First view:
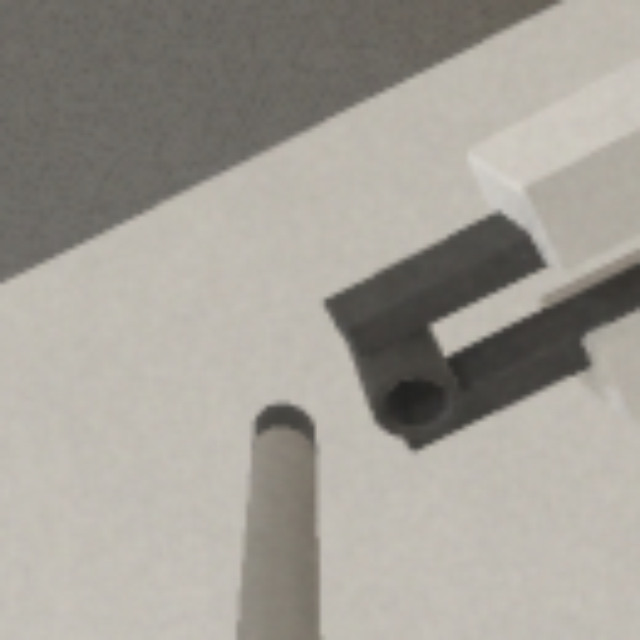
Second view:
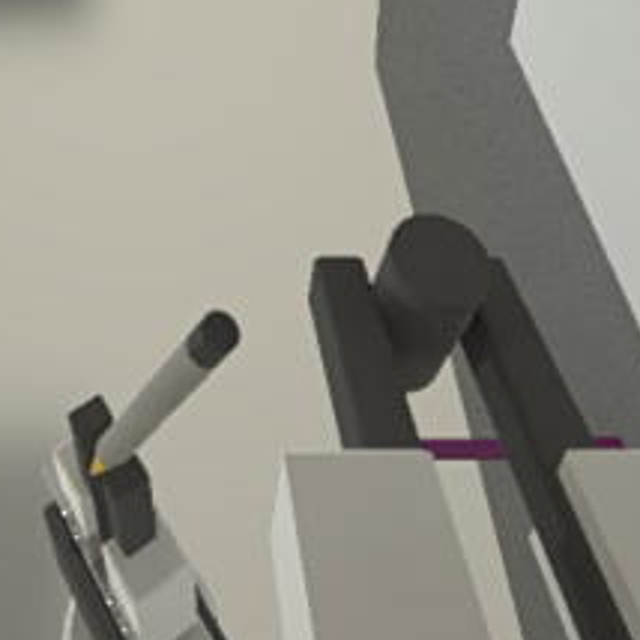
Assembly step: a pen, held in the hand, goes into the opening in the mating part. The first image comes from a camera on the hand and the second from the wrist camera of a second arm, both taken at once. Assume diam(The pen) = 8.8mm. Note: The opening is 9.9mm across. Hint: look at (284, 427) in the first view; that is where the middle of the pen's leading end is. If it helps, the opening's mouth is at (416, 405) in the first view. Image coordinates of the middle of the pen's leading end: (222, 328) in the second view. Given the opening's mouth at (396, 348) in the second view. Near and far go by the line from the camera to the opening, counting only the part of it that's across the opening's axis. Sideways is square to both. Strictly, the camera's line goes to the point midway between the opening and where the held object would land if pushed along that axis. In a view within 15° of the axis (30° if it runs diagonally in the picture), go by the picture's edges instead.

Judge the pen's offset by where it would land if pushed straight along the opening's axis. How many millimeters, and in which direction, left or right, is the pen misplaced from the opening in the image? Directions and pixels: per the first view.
20.1 mm, left
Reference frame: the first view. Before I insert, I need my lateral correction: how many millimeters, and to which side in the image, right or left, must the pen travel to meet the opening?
20.1 mm, right
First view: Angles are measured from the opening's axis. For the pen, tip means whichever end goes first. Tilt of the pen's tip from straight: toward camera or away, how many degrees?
Away, 16°
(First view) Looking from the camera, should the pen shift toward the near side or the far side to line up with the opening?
Far side
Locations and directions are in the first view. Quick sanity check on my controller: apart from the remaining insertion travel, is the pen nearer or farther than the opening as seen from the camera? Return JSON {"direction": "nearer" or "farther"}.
{"direction": "nearer"}
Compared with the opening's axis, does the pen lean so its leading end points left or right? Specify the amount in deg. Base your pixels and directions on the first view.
right, 5°
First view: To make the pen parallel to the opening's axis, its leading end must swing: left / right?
left
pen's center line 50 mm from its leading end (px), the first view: (279, 588)
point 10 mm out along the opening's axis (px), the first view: (431, 441)
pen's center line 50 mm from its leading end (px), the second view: (149, 409)
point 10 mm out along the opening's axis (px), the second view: (384, 372)
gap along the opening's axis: 28.5 mm
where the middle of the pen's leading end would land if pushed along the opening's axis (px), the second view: (234, 258)
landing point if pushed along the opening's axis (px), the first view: (259, 326)
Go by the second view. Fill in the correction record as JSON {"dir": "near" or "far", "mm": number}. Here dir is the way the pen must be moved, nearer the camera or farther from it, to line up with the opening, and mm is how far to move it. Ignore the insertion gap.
{"dir": "near", "mm": 4.0}
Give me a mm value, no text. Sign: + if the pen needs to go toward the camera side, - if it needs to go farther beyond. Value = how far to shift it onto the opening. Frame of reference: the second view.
4.0
